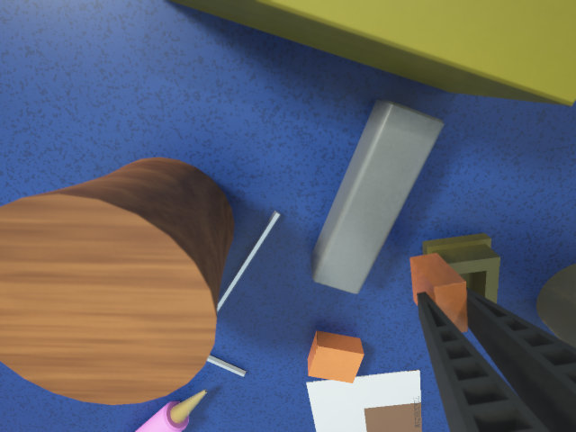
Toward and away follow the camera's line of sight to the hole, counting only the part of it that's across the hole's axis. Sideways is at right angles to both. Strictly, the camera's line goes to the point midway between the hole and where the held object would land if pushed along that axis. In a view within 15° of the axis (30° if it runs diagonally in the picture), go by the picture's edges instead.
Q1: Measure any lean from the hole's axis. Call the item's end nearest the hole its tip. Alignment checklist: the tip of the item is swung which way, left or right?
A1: left

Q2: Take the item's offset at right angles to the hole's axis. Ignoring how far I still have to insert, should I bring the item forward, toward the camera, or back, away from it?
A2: I should bring it back.

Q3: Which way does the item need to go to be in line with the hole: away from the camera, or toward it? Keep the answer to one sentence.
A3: It needs to go away from the camera.

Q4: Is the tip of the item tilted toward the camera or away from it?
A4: away

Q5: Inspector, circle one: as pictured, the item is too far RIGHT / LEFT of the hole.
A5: Left

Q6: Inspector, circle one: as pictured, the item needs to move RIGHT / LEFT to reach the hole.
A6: Right

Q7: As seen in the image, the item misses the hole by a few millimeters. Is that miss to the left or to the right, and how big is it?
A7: To the left, 10 mm
